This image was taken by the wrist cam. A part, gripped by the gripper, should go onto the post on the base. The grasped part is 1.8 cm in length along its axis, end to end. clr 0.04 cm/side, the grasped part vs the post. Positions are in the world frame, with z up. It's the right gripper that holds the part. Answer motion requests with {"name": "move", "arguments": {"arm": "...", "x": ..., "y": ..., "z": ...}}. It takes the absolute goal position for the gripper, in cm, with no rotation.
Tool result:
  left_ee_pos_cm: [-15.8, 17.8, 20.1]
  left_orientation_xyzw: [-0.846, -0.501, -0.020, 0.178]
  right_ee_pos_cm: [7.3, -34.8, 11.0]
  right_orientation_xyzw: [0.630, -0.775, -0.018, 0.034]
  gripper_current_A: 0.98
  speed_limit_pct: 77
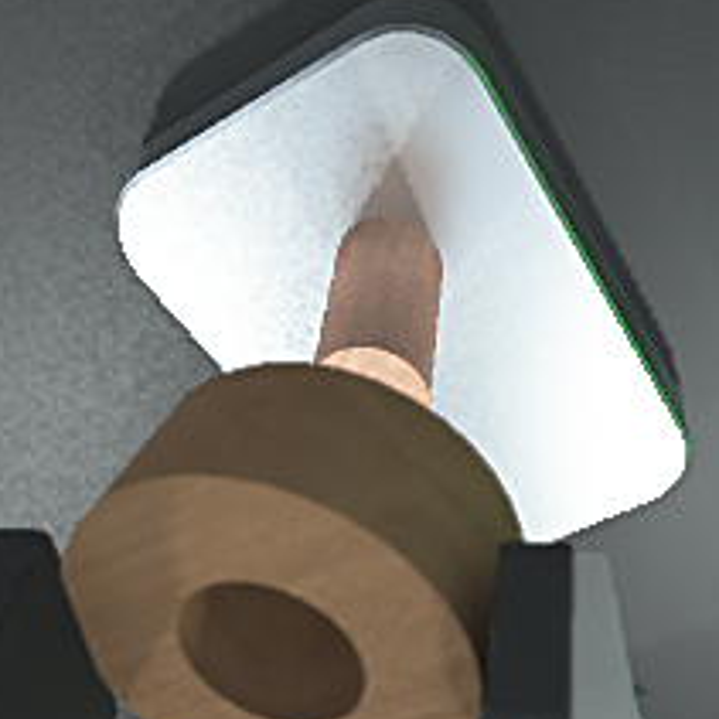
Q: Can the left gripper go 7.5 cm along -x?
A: {"name": "move", "arguments": {"arm": "left", "x": -23.3, "y": 17.8, "z": 20.1}}
